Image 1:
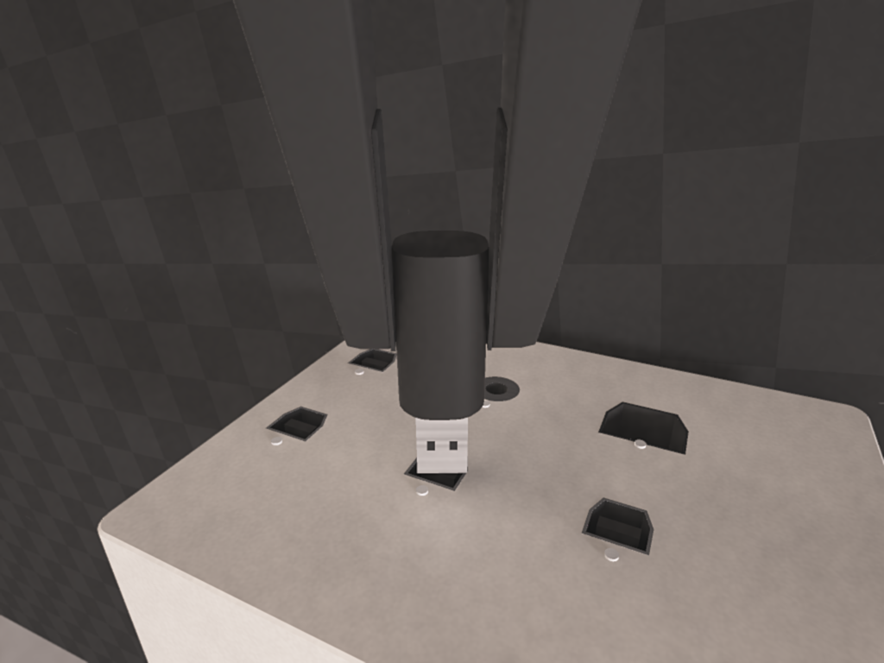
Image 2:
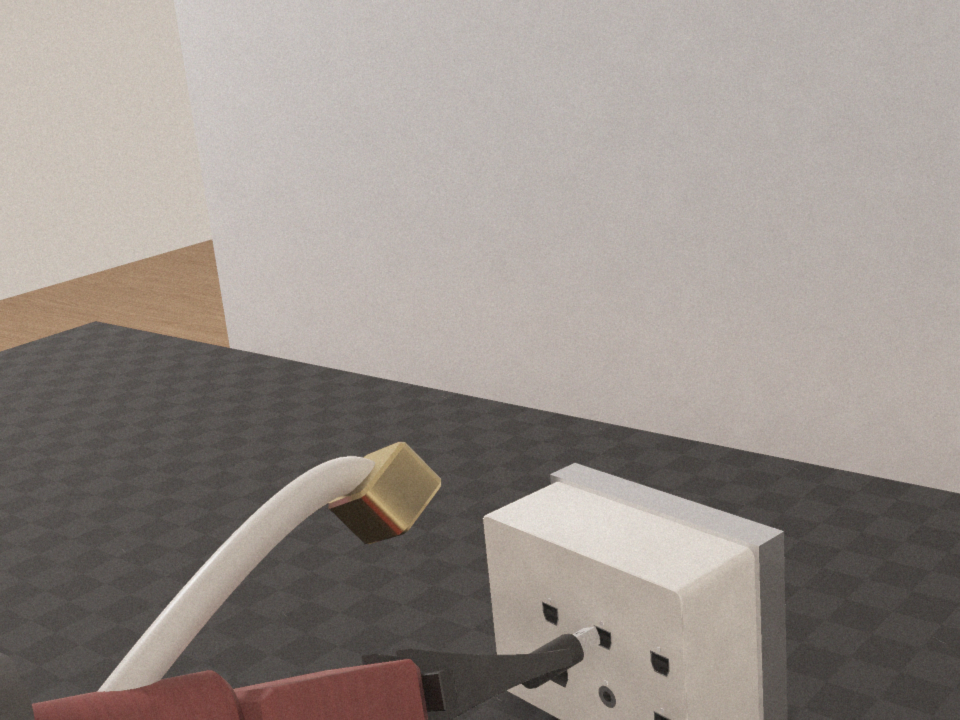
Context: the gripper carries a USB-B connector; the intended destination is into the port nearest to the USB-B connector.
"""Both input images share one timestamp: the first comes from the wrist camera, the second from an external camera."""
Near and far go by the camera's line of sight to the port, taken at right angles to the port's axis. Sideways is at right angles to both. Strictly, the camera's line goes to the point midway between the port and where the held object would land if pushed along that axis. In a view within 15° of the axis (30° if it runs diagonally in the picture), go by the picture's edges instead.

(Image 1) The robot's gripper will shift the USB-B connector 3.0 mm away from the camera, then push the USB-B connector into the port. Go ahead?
No. Turn the USB-B connector 26.0° clockwise, as seen from its rear end. Then make that move, and guide it straight in.
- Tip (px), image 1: [442, 459]
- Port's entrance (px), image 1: [440, 466]
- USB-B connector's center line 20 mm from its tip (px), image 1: [441, 354]
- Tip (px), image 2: [592, 635]
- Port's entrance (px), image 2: [603, 638]
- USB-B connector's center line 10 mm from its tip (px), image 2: [575, 645]
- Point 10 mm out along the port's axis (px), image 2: [586, 648]
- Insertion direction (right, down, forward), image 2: [0.75, -0.27, 0.61]
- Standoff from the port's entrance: 4.1 mm
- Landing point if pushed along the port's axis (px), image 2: [599, 631]
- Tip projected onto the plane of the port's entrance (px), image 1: [442, 478]
